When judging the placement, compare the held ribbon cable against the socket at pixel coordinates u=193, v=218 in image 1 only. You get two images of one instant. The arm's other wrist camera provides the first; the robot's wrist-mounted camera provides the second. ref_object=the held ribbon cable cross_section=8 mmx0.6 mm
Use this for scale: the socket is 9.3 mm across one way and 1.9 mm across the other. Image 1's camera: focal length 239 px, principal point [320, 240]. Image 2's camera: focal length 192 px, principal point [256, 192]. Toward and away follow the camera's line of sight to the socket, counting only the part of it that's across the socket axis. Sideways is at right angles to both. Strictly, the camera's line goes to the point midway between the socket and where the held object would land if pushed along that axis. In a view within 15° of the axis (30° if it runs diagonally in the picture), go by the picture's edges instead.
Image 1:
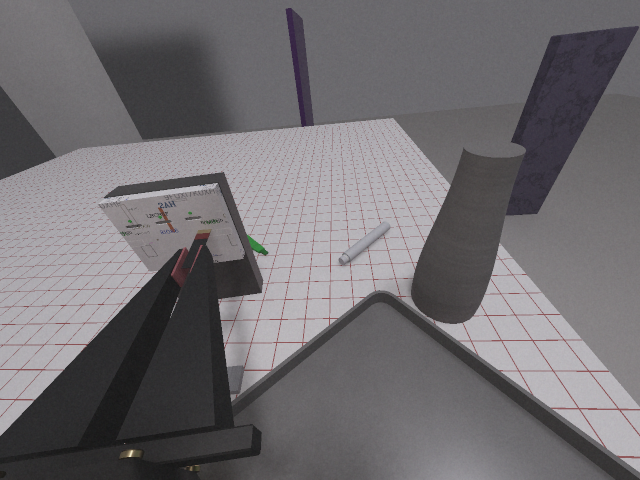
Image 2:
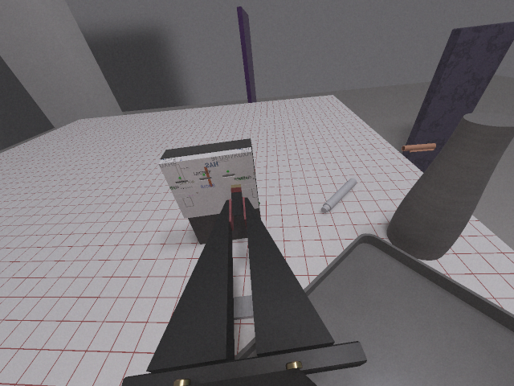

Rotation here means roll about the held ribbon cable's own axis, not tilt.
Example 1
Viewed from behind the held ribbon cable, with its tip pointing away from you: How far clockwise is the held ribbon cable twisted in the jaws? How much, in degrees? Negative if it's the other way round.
5.6
